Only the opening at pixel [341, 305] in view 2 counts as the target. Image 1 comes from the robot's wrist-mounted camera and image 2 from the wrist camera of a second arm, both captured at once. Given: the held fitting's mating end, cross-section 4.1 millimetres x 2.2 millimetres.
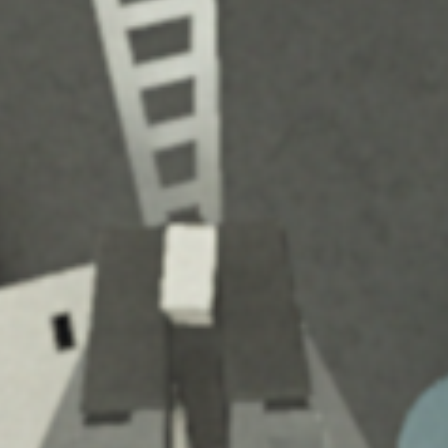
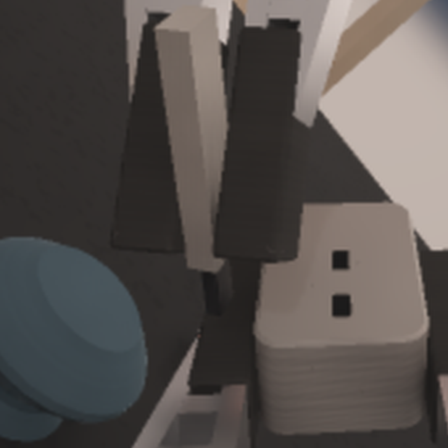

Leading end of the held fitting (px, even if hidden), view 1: (195, 297)
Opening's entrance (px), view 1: (63, 332)
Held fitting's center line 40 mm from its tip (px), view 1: (189, 268)
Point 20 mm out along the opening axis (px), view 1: (40, 334)
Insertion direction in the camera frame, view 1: [-0.08, 0.32, 0.94]
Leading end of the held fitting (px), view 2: (219, 304)
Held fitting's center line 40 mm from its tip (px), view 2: (187, 29)
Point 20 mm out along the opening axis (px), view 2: (339, 179)
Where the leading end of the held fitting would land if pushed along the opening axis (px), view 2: (220, 309)
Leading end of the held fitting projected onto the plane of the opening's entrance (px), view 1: (195, 297)
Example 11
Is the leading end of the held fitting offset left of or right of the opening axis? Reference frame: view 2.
Left
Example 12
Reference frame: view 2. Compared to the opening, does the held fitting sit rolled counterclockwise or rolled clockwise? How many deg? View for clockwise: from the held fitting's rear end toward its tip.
Clockwise, 17°
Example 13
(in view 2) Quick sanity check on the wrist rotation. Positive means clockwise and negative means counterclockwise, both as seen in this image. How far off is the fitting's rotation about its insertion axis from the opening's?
17°
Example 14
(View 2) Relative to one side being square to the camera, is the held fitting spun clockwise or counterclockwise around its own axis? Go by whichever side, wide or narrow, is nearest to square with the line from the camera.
Clockwise
